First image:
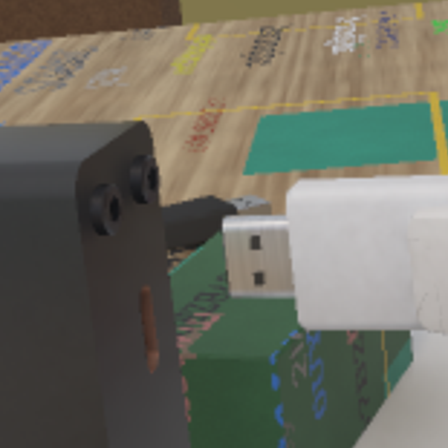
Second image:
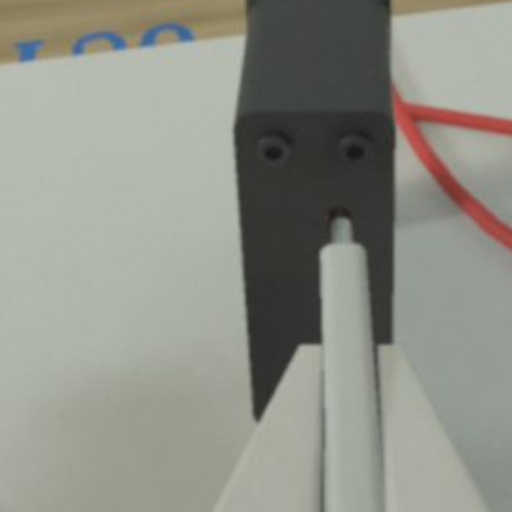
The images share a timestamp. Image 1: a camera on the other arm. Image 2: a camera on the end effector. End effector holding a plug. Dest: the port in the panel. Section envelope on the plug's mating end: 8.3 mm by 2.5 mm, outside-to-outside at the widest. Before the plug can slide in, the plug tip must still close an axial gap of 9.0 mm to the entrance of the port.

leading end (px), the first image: [227, 257]
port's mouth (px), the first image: [149, 328]
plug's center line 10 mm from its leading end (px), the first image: [327, 255]
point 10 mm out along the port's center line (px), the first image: [244, 329]
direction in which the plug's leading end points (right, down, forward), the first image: [-0.94, 0.05, 0.33]
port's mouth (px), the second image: [340, 232]
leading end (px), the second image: [341, 242]
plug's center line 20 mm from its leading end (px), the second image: [348, 382]
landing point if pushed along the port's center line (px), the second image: [341, 190]
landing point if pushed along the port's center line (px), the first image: [141, 257]

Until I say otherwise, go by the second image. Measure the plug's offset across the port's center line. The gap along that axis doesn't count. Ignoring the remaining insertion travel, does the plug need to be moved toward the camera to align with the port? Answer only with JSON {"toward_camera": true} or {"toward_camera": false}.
{"toward_camera": false}

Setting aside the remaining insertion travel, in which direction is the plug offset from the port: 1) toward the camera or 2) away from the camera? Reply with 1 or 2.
1

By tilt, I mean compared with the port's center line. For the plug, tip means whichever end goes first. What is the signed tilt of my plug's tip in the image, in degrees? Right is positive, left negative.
-2°

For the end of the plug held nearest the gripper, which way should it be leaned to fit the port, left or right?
left

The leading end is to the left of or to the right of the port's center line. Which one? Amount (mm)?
0.2 mm right

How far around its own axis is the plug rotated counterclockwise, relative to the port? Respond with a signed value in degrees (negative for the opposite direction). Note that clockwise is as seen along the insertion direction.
0

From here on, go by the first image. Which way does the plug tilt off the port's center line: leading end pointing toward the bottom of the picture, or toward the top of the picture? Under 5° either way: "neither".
neither

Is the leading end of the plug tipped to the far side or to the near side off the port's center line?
near side
